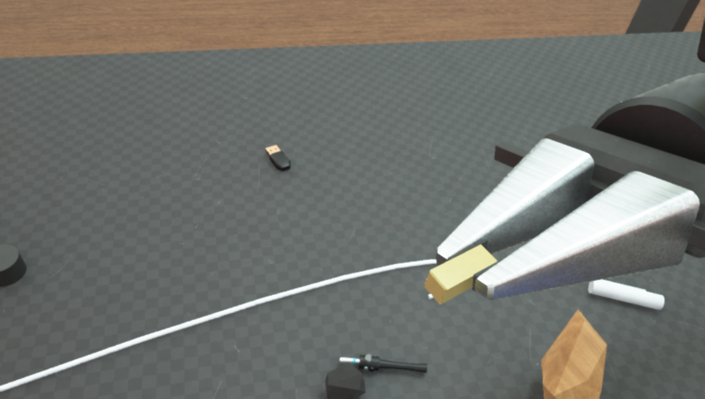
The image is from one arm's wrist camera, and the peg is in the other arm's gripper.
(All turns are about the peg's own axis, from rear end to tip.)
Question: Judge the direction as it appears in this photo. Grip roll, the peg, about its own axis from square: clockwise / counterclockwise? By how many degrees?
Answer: clockwise, 19°

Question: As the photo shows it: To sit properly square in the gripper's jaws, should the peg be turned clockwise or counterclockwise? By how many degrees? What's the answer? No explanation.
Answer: counterclockwise, 19°

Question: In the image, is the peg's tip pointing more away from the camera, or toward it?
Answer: toward

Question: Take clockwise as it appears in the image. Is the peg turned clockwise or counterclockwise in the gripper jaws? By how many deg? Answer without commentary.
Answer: clockwise, 19°

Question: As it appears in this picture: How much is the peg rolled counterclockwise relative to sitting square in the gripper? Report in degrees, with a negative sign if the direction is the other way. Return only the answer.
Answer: -19
